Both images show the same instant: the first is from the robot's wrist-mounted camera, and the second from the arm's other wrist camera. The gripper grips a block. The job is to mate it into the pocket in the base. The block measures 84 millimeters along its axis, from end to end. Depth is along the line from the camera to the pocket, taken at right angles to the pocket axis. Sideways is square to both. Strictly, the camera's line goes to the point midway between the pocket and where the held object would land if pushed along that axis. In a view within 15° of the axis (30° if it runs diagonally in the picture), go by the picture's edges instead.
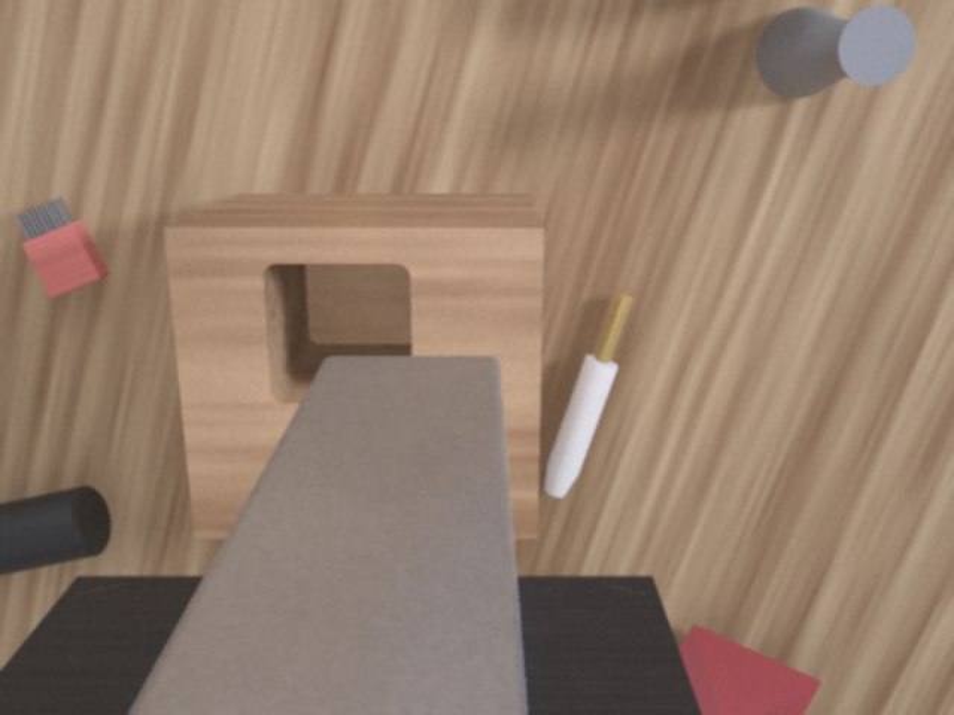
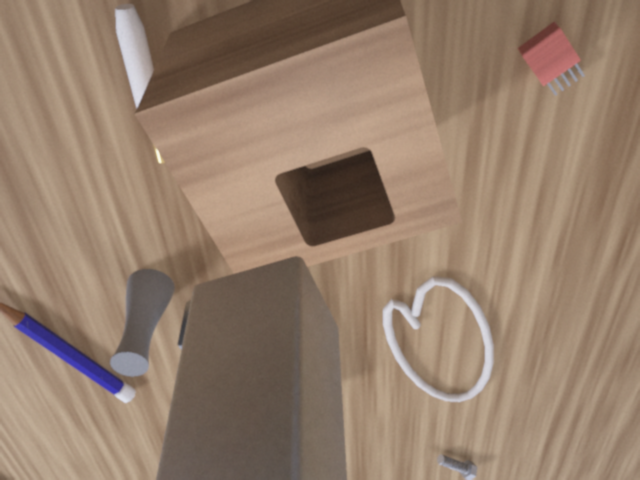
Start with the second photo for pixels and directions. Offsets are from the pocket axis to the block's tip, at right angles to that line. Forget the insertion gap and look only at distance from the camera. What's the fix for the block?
Move it toward the camera.
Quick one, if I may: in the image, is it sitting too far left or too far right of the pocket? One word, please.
left
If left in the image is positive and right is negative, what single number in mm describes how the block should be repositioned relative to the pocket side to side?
-17.7 mm
